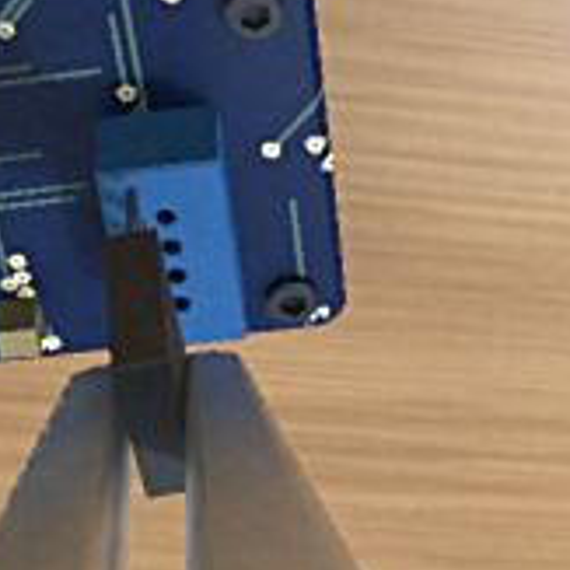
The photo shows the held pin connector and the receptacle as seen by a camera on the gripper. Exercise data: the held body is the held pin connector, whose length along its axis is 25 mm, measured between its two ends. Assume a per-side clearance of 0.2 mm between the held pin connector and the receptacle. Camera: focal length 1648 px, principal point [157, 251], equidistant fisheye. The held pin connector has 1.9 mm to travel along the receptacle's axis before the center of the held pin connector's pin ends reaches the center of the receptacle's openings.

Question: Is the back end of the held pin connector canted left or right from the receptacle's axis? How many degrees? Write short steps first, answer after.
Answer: Tip at [142, 238]
20 mm back along its center line: [153, 388]
If it were straight, that would be at [141, 389]
The difference has a component of 12.6 px right
At about 12.26 px/mm, that's 12.6 / 12.26 = 1.0 mm
Its back end leans asin(1.0 / 20) = 3° that way, so its tip points left
So: Right, 3°
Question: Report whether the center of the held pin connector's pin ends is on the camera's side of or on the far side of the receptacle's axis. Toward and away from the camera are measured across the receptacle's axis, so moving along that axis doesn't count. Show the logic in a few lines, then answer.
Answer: Tip at [142, 238], receptacle at [173, 262]
Gap along the axis ≈ 1.9 mm
Pushed straight in, it lands at [142, 226]
Its miss has a component of 36.7 px towards the camera
Scale that way ≈ 8.48 px/mm
Offset = 36.7 / 8.48 = 4.3 mm
So: Camera's side
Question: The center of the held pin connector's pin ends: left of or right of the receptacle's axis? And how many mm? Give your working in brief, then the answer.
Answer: Tip at [142, 238], receptacle at [173, 262]
Gap along the axis ≈ 1.9 mm
Pushed straight in, it lands at [142, 226]
Its miss has a component of 30.6 px left
Scale that way ≈ 10.8 px/mm
Offset = 30.6 / 10.8 = 2.8 mm
So: Left, 2.8 mm
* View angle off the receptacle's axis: 39°
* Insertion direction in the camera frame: [0.00, -0.62, 0.78]
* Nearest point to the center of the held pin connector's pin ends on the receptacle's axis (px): [173, 275]
